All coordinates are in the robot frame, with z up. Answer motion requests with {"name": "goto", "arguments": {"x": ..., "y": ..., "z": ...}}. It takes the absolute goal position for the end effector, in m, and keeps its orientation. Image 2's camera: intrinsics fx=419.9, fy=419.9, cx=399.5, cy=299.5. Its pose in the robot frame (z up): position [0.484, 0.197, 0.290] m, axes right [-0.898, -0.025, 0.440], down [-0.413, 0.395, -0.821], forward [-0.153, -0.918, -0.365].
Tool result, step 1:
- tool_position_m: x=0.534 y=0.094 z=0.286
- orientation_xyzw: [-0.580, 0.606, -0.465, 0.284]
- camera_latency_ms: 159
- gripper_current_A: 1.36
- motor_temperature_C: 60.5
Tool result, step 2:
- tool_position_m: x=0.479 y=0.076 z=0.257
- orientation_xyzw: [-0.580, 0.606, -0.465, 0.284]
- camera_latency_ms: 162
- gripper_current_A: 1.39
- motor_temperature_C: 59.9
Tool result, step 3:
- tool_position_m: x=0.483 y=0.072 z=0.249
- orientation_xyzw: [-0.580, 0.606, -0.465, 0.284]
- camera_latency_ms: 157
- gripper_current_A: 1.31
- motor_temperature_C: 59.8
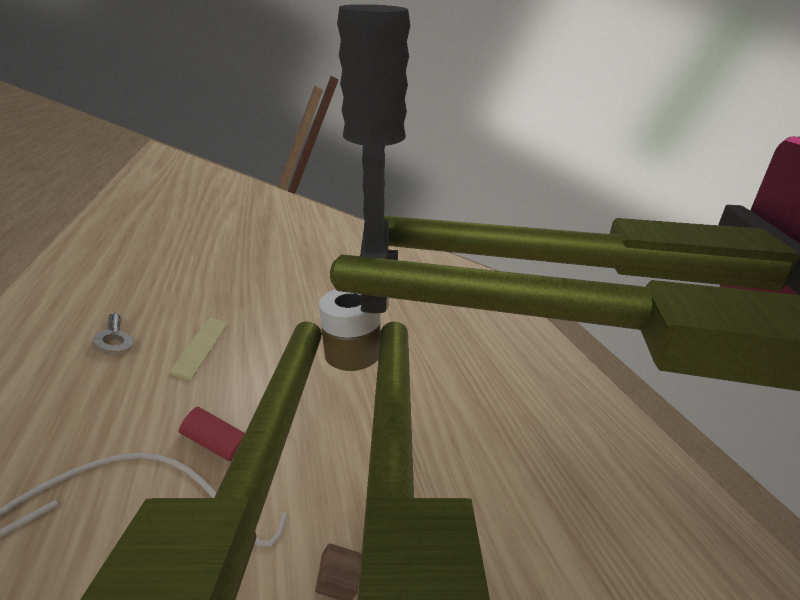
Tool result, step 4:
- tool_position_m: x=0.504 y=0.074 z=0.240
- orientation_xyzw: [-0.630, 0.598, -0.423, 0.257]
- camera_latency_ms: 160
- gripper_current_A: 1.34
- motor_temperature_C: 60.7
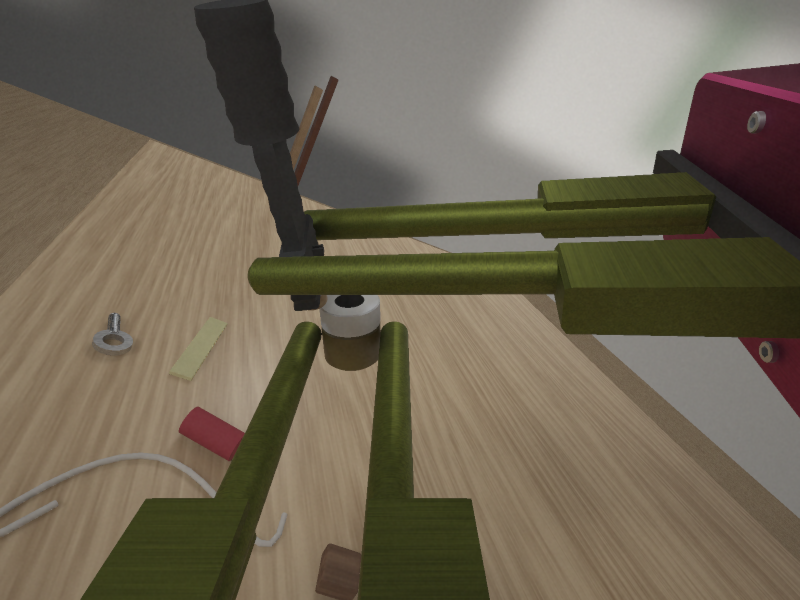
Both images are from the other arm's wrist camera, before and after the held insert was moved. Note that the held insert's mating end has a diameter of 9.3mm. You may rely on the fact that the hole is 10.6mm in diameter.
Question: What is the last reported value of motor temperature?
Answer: 60.7 C

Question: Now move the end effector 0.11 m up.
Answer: {"name": "goto", "arguments": {"x": 0.504, "y": 0.074, "z": 0.350}}
